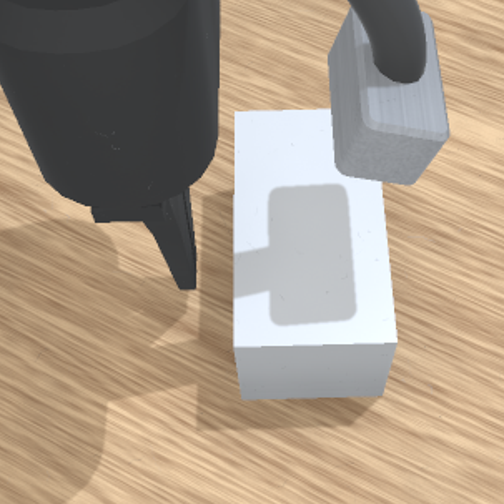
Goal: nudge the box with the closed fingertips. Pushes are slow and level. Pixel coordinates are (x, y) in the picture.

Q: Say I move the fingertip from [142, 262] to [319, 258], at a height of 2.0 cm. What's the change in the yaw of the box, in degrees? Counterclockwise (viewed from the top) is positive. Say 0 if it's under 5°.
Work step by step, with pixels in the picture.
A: In the picture, it goes mostly right.
The center of mass is at [308, 253]. Projected to the push's height, it's at [308, 258].
The push's line passes through the center of mass.
Pushing right, through the center of mass, slides it with almost no turn.
Answer: 0
